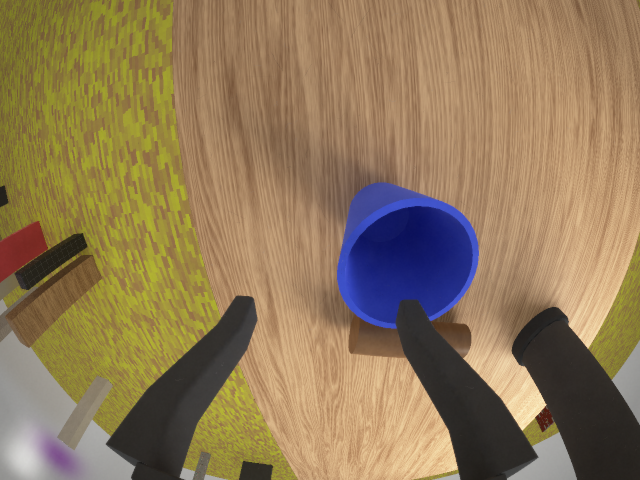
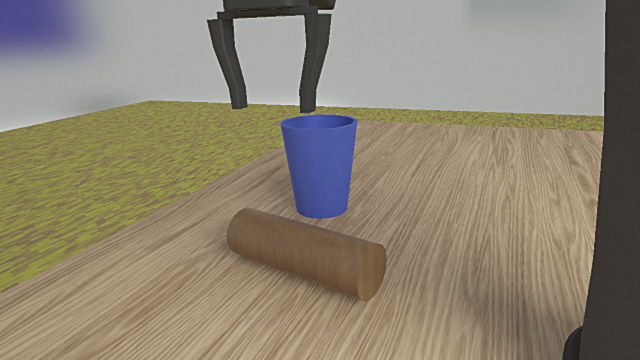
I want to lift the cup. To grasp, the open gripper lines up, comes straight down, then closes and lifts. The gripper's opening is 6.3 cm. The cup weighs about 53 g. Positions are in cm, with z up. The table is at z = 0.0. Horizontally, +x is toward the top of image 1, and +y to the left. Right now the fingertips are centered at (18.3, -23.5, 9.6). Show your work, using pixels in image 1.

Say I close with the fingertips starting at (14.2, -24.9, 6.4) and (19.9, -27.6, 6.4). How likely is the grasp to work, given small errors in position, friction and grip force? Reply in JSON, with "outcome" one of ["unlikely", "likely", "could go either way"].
Open fingertips: (347, 330) and (404, 249)
Their height above the table: 6.4 cm
Way in: clear.
The fingers overlap it by 2.1 cm from their tips.
Width at the pads: 0.5 cm
Once gripped, the pads press on it about 10° from head-on.
Weight: about 53 g
Center of mass: (392, 235), 3.1 cm horizontally from the middle of where it's gripped
The pads can hold that.
Answer: {"outcome": "likely"}
